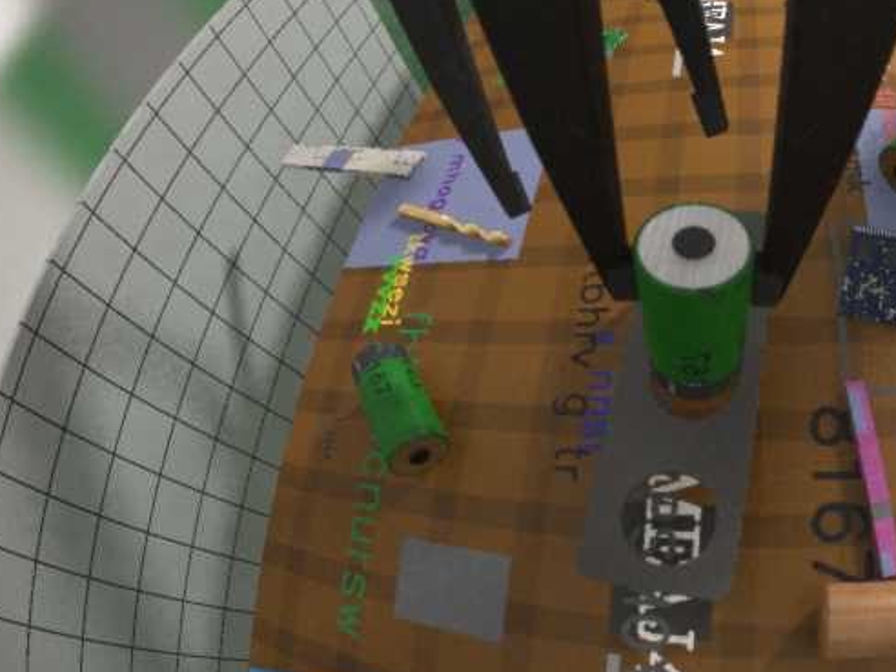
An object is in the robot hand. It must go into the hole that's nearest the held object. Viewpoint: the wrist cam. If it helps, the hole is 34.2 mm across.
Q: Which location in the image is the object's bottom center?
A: (696, 359)
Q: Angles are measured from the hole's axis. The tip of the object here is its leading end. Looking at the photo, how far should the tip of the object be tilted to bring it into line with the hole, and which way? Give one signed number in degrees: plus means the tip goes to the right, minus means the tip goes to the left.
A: 8°
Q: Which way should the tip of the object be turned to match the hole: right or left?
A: Right
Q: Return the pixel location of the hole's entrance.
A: (693, 376)
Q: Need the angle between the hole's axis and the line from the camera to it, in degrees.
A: 24 degrees
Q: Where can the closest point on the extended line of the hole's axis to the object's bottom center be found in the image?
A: (687, 359)
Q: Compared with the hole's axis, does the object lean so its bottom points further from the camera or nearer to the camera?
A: nearer
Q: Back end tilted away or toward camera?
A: away
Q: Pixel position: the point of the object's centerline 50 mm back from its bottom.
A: (694, 270)
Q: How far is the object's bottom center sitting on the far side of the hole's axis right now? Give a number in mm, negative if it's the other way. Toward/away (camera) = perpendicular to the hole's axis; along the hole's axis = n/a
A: -1.1
